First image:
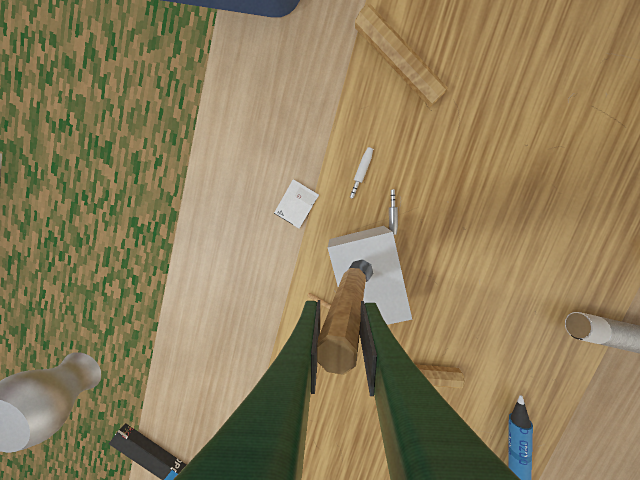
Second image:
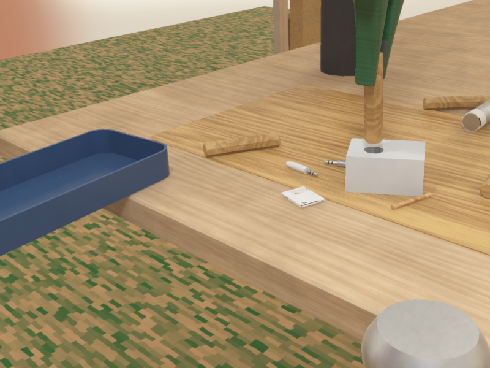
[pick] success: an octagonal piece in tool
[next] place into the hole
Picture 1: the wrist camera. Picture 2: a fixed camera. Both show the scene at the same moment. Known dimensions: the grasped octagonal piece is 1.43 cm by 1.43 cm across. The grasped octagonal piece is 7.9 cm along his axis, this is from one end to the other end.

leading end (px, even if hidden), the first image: [354, 278]
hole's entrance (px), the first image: [360, 271]
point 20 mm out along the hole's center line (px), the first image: [363, 281]
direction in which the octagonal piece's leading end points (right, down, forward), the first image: [0.20, -0.16, 0.97]
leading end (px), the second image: [373, 140]
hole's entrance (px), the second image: [373, 149]
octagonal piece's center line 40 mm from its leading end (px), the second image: [373, 97]
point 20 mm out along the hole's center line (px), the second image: [374, 128]
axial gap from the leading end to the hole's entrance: 10.7 mm
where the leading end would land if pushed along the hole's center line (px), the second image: [373, 152]
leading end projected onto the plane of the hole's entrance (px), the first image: [353, 273]
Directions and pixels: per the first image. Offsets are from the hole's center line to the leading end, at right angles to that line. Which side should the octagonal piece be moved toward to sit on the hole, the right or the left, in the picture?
right
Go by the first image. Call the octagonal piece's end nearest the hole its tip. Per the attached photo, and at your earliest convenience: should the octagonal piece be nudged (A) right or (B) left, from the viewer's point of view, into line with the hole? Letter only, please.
A
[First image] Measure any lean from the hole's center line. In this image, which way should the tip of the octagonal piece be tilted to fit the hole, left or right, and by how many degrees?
Left, 8 degrees
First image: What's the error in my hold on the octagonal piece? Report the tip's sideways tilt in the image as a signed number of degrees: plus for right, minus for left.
8°
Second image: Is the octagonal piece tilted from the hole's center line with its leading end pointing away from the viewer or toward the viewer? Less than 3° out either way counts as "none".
away
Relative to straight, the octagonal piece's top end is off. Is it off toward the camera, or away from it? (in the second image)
toward
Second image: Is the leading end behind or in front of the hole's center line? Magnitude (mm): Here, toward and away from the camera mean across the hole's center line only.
in front, 5.2 mm
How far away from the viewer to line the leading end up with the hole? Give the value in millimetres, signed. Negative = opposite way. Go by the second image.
+5.2
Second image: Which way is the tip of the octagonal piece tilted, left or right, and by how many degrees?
Right, 2 degrees
